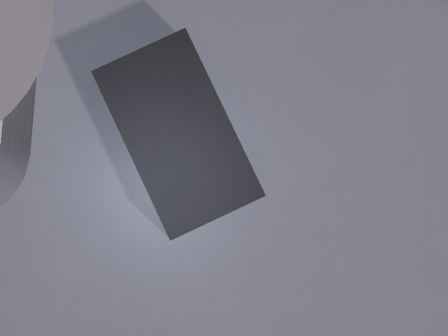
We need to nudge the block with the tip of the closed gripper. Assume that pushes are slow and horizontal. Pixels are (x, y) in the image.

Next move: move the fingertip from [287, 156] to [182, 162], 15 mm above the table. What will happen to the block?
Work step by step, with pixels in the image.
In the image, it goes mostly left.
The center of mass is at [177, 135].
The push's line passes below the center of mass.
Pushing left, below the center of mass, turns it clockwise.
Answer: It slides, and turns clockwise by about 35° (seen from above).
